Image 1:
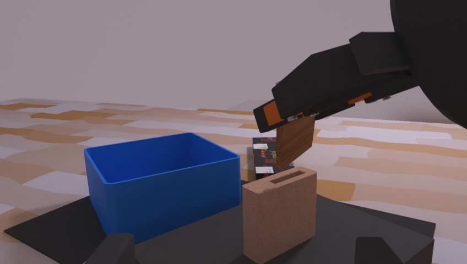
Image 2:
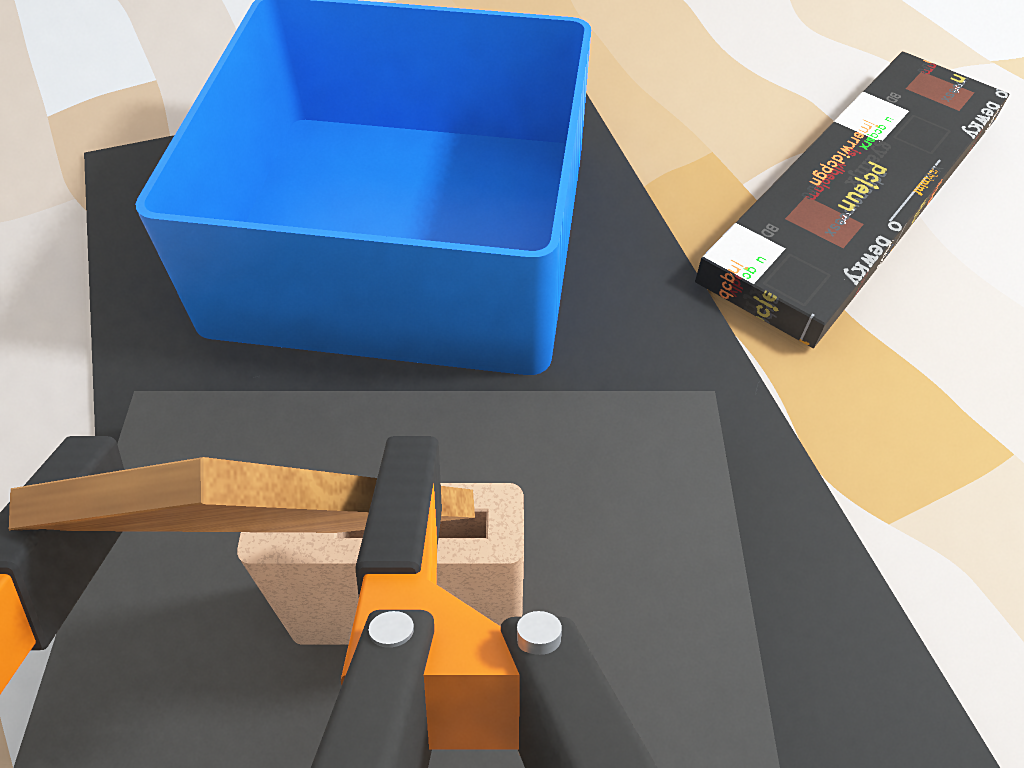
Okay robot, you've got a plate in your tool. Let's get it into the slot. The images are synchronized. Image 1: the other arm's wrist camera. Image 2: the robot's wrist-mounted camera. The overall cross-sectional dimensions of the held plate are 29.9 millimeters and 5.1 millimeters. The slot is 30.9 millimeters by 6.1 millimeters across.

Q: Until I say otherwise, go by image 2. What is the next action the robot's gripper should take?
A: Swing the plate's upper end 28.7 degrees right and 18.0 degrees away from the camera, pivoting on its leading end. Move the plate 0.12 cm right and 0.54 cm away from the camera. Then slide it straight in.
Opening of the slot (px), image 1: (287, 176)
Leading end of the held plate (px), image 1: (294, 156)
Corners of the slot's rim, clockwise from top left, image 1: (268, 181), (299, 170), (305, 172), (275, 183)
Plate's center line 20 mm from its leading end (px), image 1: (295, 136)
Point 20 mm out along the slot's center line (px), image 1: (288, 149)
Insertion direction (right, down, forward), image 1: [0.03, 0.97, 0.24]
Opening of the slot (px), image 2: (411, 523)
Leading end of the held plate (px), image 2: (403, 511)
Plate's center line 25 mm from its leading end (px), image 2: (324, 507)
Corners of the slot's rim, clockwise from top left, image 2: (339, 510), (486, 510), (485, 537), (336, 537)
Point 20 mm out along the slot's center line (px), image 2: (401, 476)
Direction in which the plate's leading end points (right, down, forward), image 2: [0.39, 0.16, 0.91]
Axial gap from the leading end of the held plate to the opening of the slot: 1.64 cm
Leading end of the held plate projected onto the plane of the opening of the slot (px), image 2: (411, 548)
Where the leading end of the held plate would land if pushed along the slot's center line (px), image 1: (293, 178)
